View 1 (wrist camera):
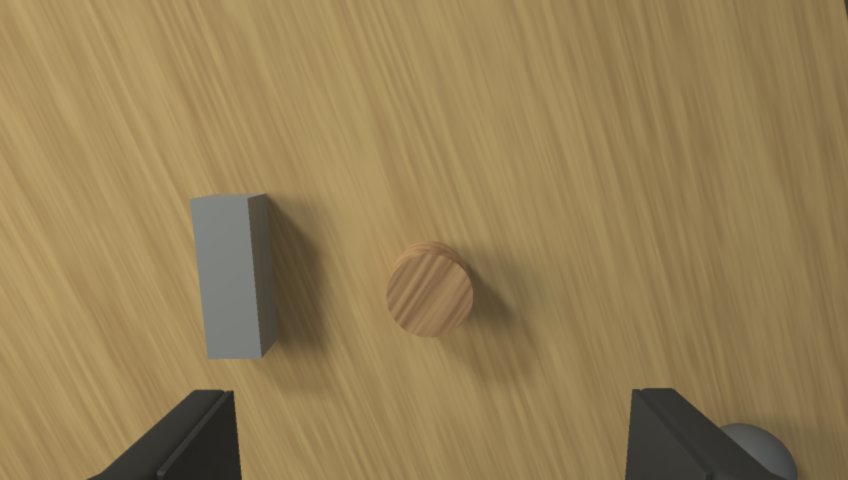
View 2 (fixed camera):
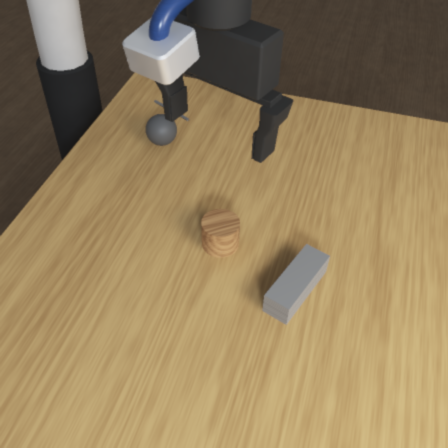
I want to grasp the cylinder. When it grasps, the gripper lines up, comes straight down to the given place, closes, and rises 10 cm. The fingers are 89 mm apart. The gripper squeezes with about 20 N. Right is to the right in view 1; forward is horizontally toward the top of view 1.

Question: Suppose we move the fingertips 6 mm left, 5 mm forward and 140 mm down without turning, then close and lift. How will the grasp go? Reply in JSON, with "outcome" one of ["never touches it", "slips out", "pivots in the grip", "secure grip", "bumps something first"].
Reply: {"outcome": "secure grip"}

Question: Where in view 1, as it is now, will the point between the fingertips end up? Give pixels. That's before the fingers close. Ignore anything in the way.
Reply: [418, 266]

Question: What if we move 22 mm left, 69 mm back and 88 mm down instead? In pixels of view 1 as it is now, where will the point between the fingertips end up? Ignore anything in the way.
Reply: [380, 455]
